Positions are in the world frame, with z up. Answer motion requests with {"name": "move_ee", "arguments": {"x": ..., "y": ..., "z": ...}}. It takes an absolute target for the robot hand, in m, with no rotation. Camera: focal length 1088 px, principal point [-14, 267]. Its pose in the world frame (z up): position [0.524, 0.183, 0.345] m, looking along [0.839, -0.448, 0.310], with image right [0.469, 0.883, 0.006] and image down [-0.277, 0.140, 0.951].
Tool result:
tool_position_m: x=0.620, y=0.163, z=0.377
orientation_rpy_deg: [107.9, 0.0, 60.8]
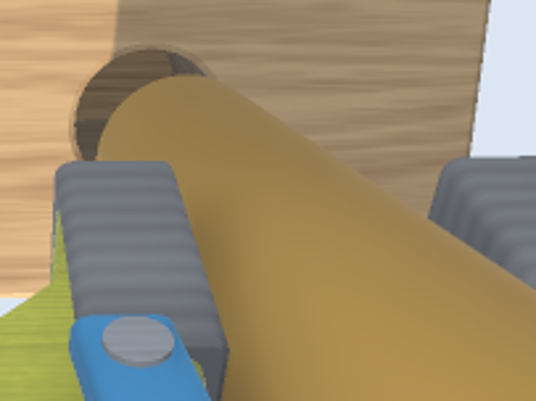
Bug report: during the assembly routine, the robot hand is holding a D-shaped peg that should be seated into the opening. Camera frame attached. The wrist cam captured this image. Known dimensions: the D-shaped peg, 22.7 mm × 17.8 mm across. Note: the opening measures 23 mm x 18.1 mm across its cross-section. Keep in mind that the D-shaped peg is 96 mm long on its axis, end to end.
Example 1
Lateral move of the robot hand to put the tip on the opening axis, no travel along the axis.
{"name": "move_ee", "arguments": {"x": 0.620, "y": 0.163, "z": 0.377}}

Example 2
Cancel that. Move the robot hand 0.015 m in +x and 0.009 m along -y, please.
{"name": "move_ee", "arguments": {"x": 0.635, "y": 0.154, "z": 0.377}}
